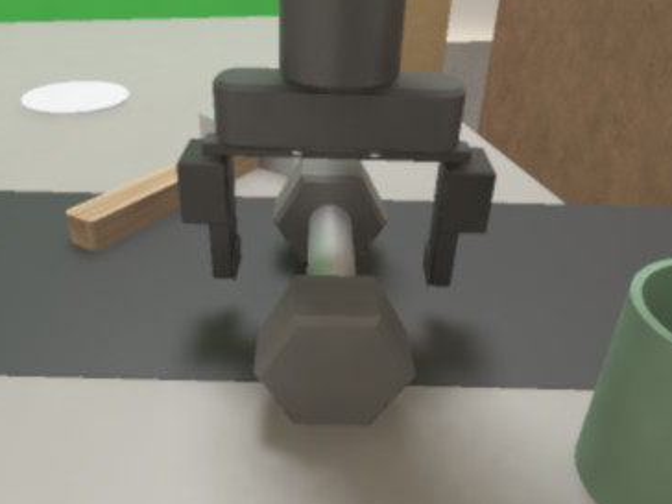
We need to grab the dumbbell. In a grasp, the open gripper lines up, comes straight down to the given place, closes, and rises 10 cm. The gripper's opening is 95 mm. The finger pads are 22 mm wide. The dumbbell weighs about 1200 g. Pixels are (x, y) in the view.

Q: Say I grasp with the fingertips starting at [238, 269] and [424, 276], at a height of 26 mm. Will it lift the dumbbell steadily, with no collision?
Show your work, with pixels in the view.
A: Way in: clear.
The fingers overlap it by 14 mm from their tips.
Width at the pads: 24 mm
Once gripped, the pads press on it head-on.
Weight: about 1200 g
Center of mass: [331, 268], 0 mm horizontally from the middle of where it's gripped
The pads can hold that.
Answer: Yes
